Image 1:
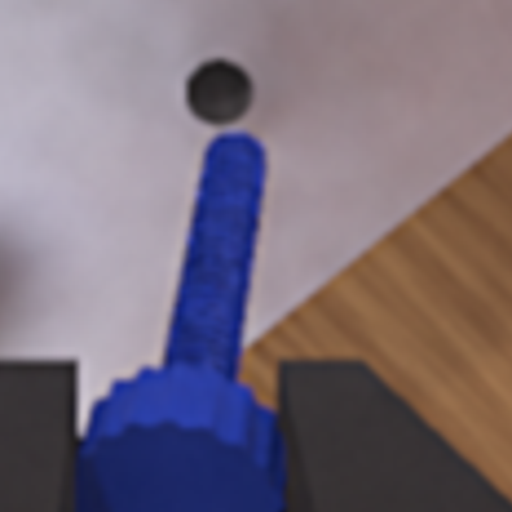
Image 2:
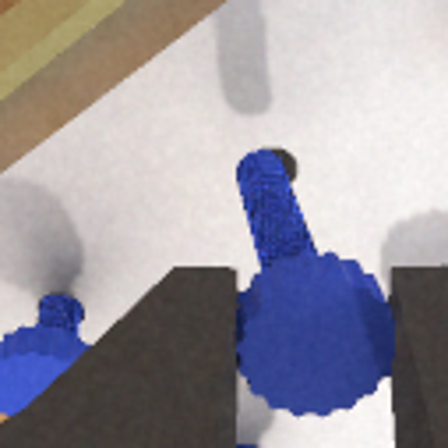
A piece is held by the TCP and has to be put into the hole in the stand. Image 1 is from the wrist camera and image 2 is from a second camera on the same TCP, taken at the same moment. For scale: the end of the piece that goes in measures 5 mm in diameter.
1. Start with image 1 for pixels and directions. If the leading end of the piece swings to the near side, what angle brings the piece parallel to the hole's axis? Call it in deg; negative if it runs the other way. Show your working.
Leading end at (236, 157)
30 mm back along its center line: (185, 450)
If it were straight, that would be at (266, 356)
The difference has a component of 91.4 px to the far side
At about 16.84 px/mm, that's 91.4 / 16.84 = 5.4 mm
Its tail end leans asin(5.4 / 30) = 10° that way, so its leading end points to the near side
Answer: -10
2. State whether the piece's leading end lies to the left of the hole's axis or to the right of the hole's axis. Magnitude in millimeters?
Right, 0.6 mm
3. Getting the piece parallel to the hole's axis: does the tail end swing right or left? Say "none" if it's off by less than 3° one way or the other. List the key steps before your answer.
Leading end at (236, 157)
30 mm back along its center line: (185, 450)
If it were straight, that would be at (266, 356)
The difference has a component of 94.7 px left
At about 17.69 px/mm, that's 94.7 / 17.69 = 5.4 mm
Its tail end leans asin(5.4 / 30) = 10° that way, so its leading end points right
Answer: Right
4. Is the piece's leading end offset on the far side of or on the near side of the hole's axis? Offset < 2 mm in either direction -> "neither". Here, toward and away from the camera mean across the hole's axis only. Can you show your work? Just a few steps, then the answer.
Image 1: leading end at (236, 157), hole at (219, 92)
Image 2: leading end at (259, 172), hole at (271, 168)
Let g be the gap along the axis, d the offset away from image 1's camera, and s the offset to the right in image 1
s ≈ 0.6 mm
In image 1 it looks 4.8 mm out along the axis: 0.32 g + 0.95 d - 0.01 s = 4.8
In image 2 it looks 0.3 mm out along the axis: 0.57 g - 0.81 d + 0.14 s = 0.3
Solving: g = 5.1 mm, d = 3.3 mm
Answer: Far side
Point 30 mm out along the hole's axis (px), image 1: (242, 260)
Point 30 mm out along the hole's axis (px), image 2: (266, 370)
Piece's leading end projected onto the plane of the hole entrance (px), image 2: (260, 142)
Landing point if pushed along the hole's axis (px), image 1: (232, 132)
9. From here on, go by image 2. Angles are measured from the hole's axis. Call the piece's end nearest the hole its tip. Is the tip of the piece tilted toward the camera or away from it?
away
